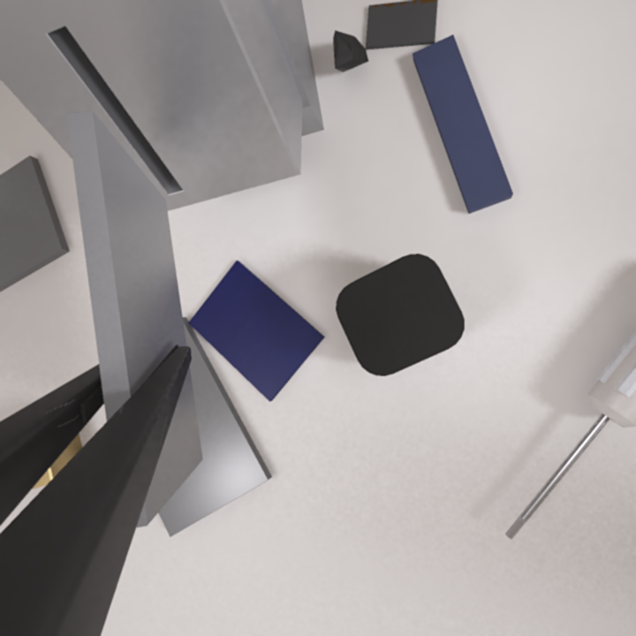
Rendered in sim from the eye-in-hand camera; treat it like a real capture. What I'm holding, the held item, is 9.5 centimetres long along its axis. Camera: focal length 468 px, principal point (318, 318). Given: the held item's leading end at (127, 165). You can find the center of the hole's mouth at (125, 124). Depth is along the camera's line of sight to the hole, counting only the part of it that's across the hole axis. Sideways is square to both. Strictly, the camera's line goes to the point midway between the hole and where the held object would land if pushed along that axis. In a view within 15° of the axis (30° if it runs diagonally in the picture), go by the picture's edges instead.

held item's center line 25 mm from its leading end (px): (138, 247)
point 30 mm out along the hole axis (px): (103, 180)
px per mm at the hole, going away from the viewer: 2.3
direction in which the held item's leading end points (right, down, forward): [-0.16, -0.99, 0.06]
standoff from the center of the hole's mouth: 31.3 mm
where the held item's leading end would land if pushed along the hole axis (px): (148, 106)
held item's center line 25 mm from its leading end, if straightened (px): (106, 225)
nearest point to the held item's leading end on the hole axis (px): (102, 183)
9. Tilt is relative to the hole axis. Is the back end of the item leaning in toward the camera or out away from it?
away
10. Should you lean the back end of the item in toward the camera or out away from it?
toward
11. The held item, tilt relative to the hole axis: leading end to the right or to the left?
left
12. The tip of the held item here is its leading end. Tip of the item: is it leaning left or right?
Left.
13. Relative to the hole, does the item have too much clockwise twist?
Yes.
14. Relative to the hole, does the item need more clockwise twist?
No.
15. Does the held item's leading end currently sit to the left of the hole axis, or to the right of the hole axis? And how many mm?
4.8 mm right
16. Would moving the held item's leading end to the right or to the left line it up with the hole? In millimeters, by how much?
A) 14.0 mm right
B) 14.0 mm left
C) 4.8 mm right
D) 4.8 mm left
D
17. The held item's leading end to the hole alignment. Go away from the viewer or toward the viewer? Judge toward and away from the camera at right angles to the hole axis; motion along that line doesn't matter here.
away
